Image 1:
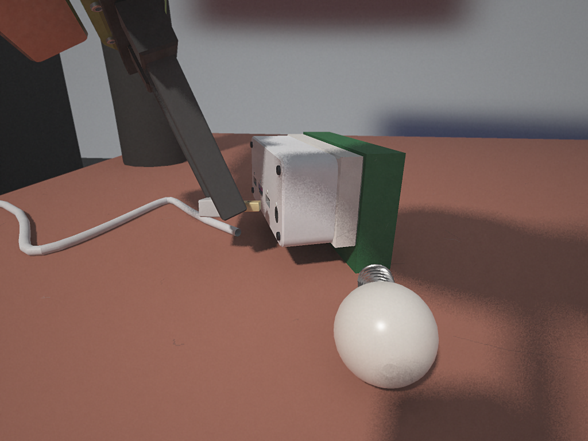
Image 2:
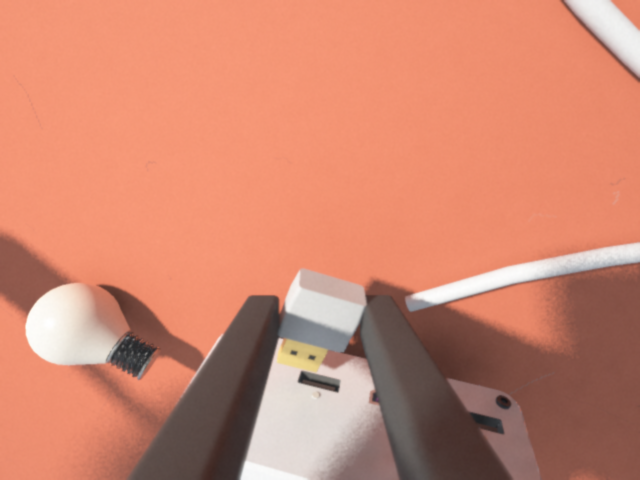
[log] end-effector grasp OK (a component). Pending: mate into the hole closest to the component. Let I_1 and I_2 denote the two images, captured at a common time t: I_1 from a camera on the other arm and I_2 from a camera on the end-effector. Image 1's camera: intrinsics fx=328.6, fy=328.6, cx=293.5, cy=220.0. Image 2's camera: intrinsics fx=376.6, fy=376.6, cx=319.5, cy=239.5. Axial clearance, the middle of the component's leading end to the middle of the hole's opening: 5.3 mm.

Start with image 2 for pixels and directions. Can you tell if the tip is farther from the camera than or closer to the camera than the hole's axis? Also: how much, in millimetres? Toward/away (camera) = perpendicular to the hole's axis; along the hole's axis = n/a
1.1 mm farther
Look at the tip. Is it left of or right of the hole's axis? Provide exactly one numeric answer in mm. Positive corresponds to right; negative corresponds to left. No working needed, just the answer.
-7.1
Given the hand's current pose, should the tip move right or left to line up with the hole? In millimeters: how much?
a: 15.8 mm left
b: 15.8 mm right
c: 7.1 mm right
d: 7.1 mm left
c
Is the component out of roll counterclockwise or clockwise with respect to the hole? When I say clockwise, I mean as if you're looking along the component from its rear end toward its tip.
Counterclockwise
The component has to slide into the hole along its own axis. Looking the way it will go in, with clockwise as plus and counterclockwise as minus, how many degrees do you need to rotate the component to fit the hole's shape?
+12°
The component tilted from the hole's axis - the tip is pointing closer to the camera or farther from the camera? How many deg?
0°
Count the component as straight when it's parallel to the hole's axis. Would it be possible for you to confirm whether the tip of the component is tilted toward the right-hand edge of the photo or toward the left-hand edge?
It is tilted toward the left-hand edge.
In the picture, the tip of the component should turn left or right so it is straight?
right
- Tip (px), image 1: (260, 205)
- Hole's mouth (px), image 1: (267, 200)
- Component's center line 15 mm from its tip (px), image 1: (230, 206)
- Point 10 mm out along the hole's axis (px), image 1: (249, 202)
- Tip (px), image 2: (297, 362)
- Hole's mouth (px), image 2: (319, 381)
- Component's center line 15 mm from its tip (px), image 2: (314, 325)
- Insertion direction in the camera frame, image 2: [-0.10, 0.86, 0.49]
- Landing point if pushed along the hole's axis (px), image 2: (295, 374)
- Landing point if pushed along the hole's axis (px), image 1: (270, 205)
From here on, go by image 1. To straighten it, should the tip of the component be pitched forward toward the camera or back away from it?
The tip should be pitched back away from the camera.
